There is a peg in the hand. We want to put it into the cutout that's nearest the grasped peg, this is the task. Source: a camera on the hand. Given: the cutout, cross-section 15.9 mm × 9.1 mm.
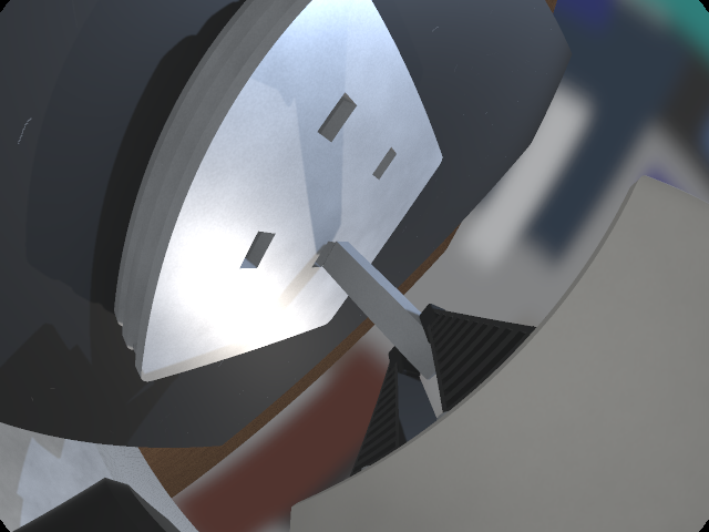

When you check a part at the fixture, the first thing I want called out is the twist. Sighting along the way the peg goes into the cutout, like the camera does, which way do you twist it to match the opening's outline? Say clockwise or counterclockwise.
clockwise

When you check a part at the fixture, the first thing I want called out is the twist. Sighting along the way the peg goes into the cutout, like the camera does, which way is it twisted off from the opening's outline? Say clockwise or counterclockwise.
counterclockwise

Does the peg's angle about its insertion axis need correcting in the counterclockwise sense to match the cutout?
No.

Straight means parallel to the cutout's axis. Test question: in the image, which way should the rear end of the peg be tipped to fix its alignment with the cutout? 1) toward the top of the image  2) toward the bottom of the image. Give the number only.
1

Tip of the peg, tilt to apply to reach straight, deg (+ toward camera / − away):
8°

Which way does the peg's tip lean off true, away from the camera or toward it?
Away

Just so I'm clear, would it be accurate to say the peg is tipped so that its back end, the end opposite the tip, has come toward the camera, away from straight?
Yes

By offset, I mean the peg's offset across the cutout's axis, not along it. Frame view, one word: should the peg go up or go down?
down

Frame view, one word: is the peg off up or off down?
up
